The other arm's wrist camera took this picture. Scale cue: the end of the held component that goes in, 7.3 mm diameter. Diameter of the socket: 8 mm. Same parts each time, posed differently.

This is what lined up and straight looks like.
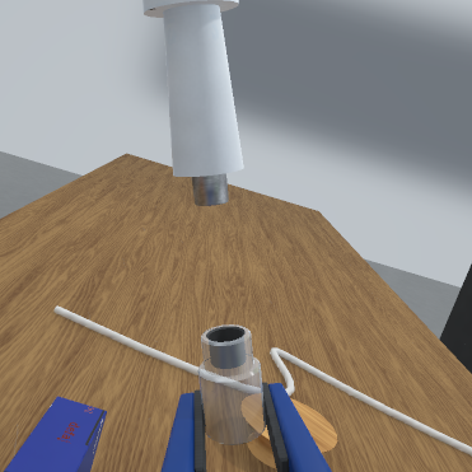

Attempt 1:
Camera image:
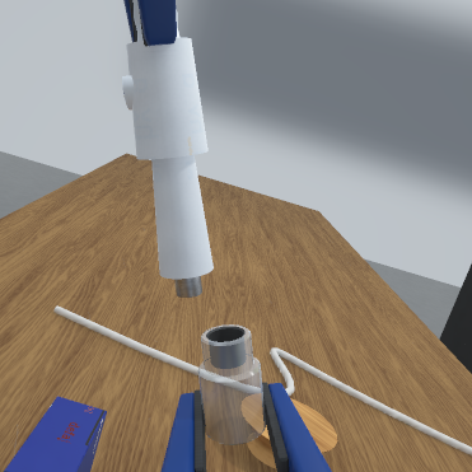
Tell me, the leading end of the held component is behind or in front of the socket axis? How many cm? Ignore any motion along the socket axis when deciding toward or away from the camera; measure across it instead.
behind, 3.05 cm

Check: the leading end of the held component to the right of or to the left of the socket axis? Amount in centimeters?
left, 0.77 cm
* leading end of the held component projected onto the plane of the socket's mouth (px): x=189, y=294

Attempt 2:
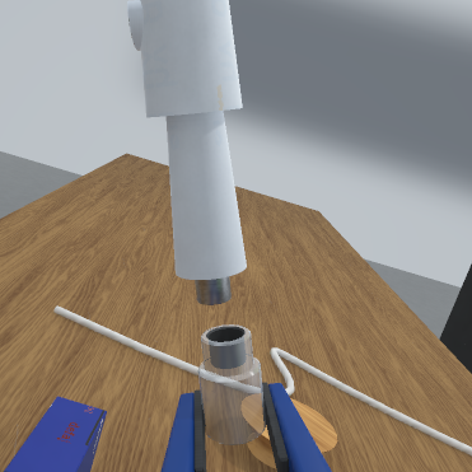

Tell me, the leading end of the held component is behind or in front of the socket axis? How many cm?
in front, 0.62 cm

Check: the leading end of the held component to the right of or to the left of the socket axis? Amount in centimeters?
left, 0.16 cm
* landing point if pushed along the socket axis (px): x=219, y=345

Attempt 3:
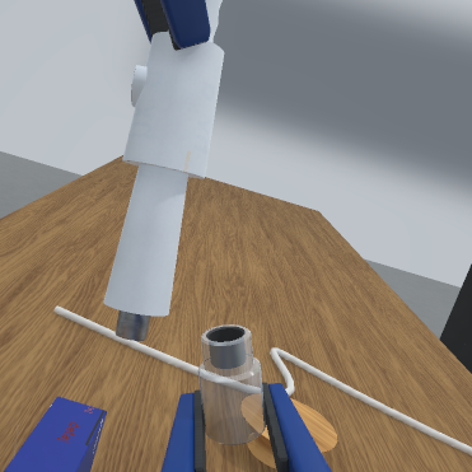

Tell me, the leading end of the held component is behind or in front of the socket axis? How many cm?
behind, 0.28 cm

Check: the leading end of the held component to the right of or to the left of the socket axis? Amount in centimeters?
left, 2.10 cm
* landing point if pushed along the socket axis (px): x=131, y=342

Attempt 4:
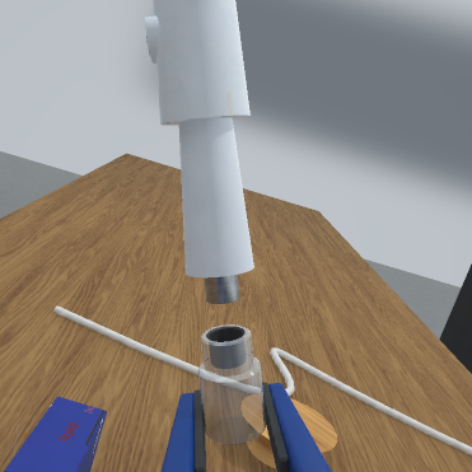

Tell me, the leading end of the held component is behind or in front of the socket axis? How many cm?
in front, 0.23 cm

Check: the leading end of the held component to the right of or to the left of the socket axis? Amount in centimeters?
right, 0.02 cm
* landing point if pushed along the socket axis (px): x=226, y=337

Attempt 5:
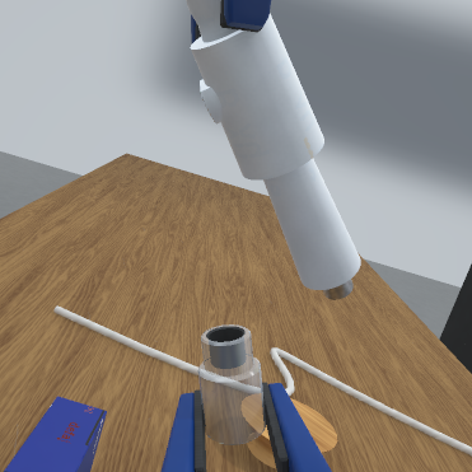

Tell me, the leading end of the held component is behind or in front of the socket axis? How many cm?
behind, 1.37 cm

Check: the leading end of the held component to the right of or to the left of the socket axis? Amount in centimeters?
right, 2.68 cm
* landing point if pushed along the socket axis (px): x=339, y=304

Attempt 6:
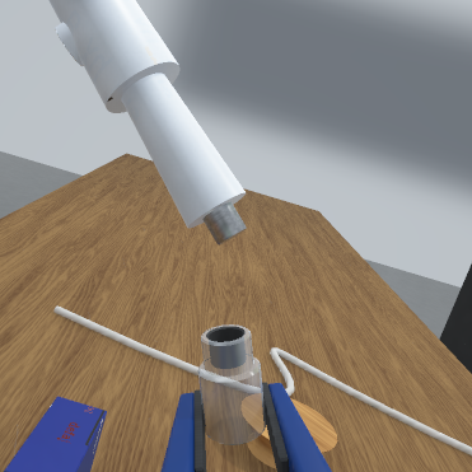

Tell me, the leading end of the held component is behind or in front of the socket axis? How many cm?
behind, 0.11 cm

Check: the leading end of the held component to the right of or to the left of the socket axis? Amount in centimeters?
right, 0.37 cm
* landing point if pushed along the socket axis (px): x=241, y=330

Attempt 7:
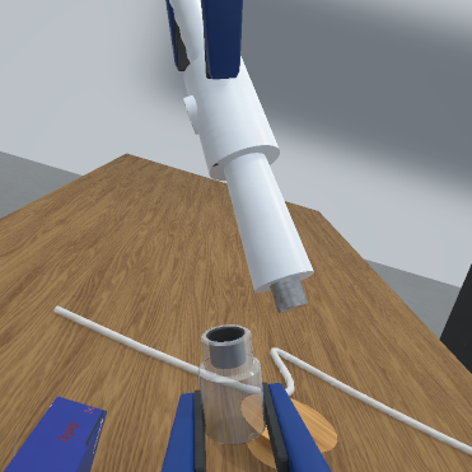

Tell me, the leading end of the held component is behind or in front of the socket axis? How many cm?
behind, 0.70 cm

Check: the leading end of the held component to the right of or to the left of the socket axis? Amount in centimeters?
right, 1.58 cm
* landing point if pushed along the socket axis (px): x=293, y=316
